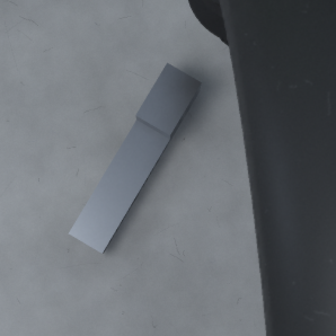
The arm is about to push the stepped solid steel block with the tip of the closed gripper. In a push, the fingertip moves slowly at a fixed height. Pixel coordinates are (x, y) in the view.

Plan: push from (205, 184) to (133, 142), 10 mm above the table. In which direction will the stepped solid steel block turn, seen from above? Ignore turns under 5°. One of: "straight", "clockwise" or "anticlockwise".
clockwise
